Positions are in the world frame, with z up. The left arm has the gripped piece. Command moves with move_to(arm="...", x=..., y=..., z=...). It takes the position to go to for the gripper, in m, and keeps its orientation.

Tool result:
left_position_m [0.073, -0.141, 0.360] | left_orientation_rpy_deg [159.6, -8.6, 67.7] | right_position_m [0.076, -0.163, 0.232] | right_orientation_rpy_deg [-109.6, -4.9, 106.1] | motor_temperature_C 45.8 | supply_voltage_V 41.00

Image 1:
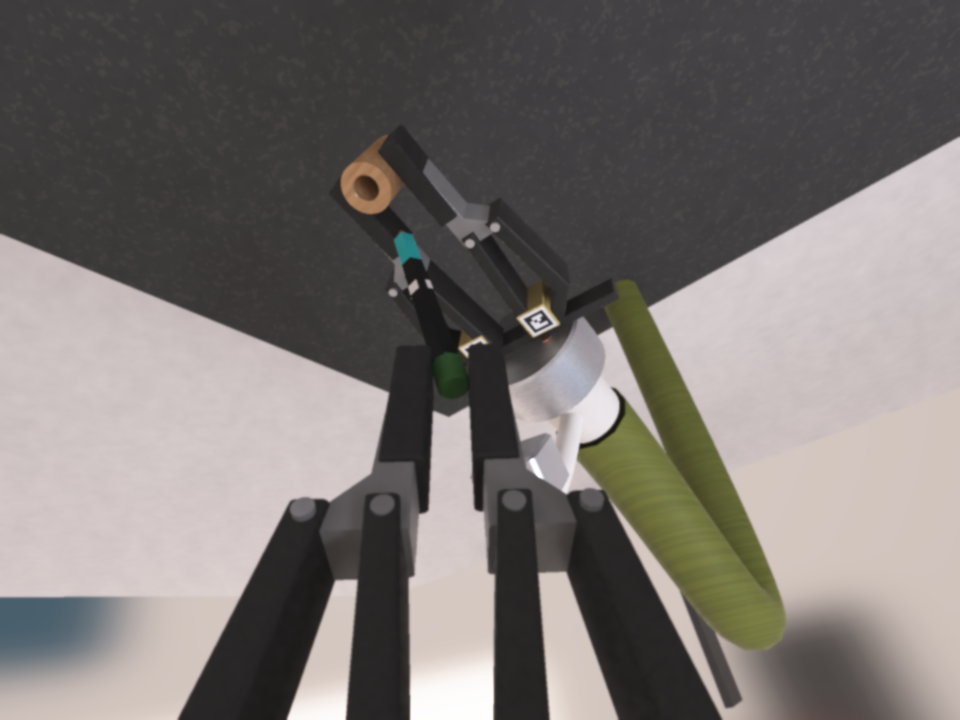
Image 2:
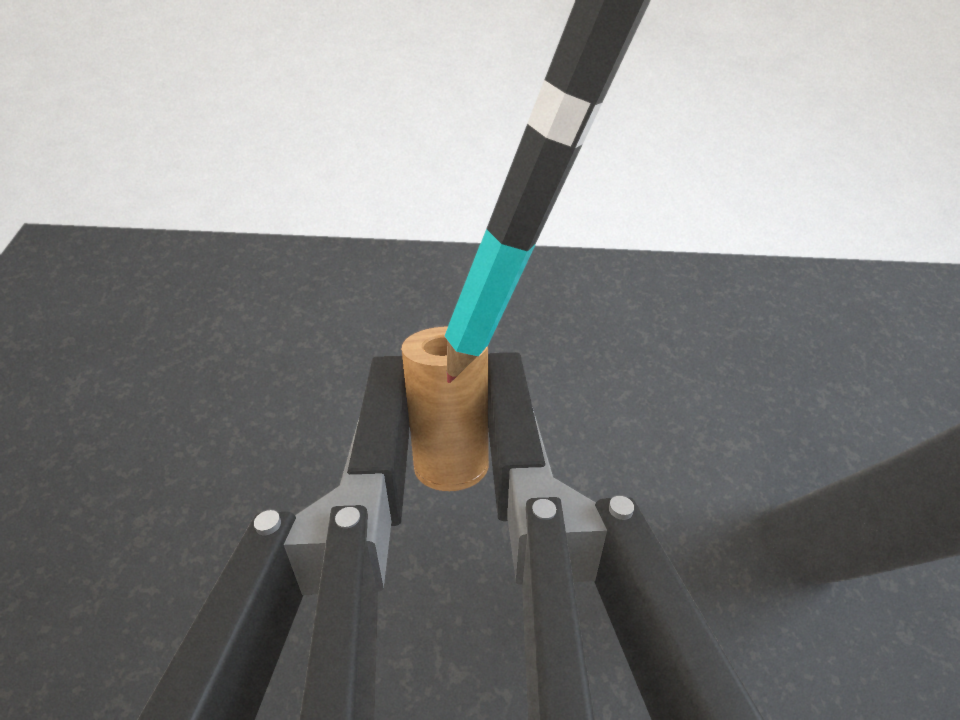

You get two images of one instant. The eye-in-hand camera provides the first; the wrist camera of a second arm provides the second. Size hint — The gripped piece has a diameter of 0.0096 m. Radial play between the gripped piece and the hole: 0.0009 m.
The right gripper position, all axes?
[0.076, -0.163, 0.232]

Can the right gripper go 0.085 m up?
move_to(arm="right", x=0.076, y=-0.163, z=0.317)
